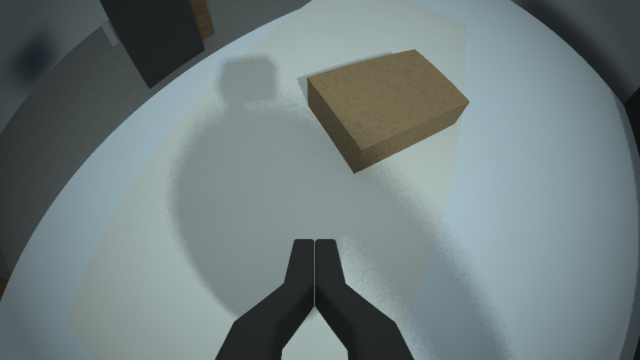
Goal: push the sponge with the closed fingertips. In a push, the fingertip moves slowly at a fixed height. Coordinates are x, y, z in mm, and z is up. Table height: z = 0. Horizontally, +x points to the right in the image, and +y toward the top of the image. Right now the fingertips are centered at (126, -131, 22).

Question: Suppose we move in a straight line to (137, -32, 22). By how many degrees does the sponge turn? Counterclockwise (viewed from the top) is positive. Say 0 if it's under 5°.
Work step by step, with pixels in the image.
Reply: The push goes from (314, 252) to (333, 101).
In the image, it goes mostly up.
The center of mass is at (390, 100). Projected to the push's height, it's at (393, 94).
The push's line passes left of the center of mass.
Pushing up, left of the center of mass, turns it clockwise.
Answer: -17

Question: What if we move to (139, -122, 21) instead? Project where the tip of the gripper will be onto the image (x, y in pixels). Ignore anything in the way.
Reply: (341, 236)
